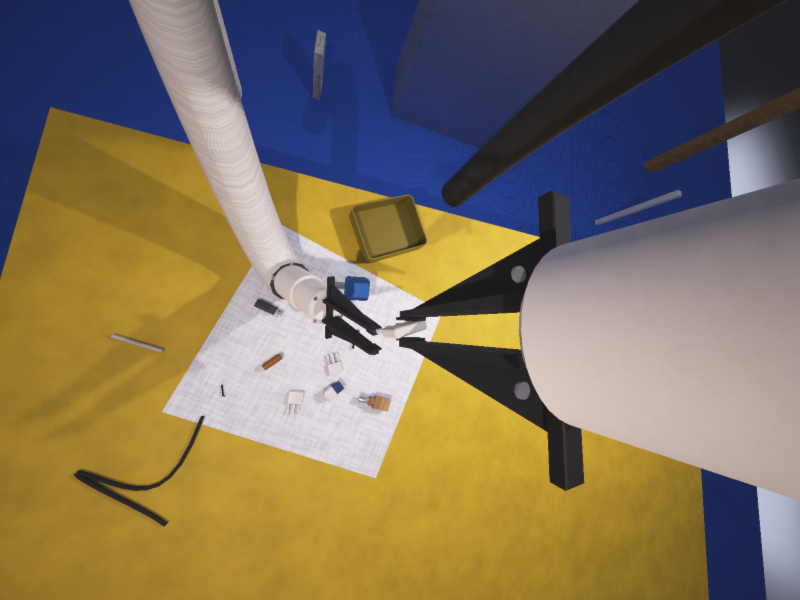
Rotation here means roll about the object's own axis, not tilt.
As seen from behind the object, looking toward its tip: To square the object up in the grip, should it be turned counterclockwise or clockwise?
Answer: clockwise
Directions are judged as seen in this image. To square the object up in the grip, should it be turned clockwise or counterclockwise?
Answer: clockwise
